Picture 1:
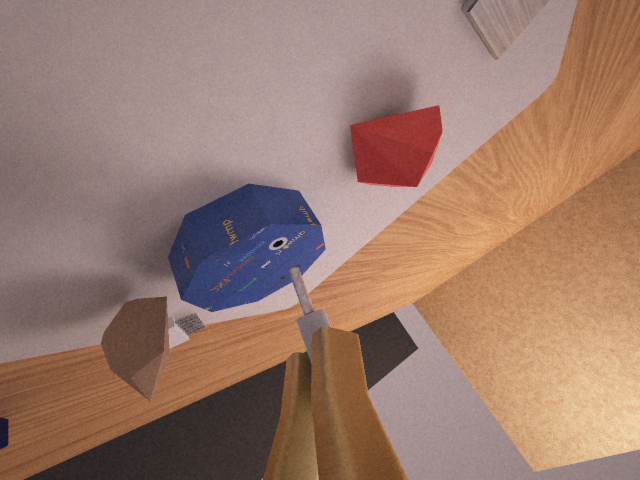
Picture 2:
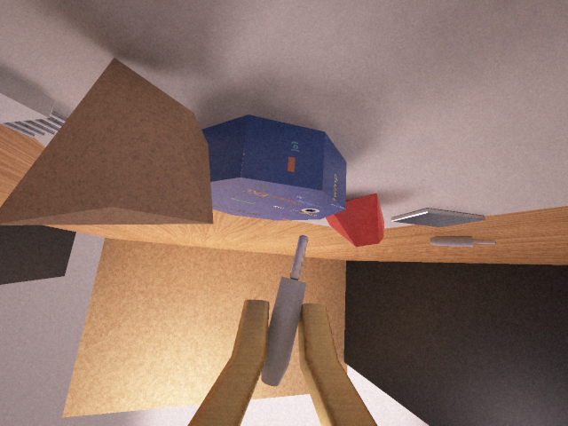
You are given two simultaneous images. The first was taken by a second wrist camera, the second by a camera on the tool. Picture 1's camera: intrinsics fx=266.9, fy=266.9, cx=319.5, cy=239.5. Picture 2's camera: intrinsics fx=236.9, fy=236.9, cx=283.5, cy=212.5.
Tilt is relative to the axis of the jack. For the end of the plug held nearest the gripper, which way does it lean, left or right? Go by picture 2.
left
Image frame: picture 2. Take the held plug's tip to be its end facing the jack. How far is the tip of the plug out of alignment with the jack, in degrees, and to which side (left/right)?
9 degrees, right
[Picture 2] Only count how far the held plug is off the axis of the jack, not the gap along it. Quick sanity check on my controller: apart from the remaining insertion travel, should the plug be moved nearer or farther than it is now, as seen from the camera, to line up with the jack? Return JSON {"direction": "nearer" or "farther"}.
{"direction": "nearer"}
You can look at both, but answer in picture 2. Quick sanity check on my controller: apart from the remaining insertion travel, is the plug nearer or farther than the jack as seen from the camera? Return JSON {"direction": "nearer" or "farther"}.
{"direction": "farther"}
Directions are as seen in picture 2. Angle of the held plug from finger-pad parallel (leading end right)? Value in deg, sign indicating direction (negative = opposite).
10
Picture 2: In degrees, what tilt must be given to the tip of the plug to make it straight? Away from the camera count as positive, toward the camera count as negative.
-4°
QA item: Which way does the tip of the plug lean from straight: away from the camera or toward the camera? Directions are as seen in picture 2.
The tip leans 4° away from the camera.
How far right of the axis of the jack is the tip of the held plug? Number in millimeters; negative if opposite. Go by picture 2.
-2.0
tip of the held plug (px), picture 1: (292, 268)
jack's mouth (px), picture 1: (278, 243)
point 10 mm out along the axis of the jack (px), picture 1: (289, 265)
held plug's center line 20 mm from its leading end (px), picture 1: (312, 320)
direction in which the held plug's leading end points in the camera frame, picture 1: [-0.37, -0.87, 0.32]
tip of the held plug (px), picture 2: (304, 236)
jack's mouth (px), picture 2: (310, 210)
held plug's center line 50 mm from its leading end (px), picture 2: (273, 369)
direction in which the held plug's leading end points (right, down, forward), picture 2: [0.25, -0.93, 0.26]
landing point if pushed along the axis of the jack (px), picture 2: (305, 211)
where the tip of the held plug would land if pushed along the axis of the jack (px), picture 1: (280, 245)
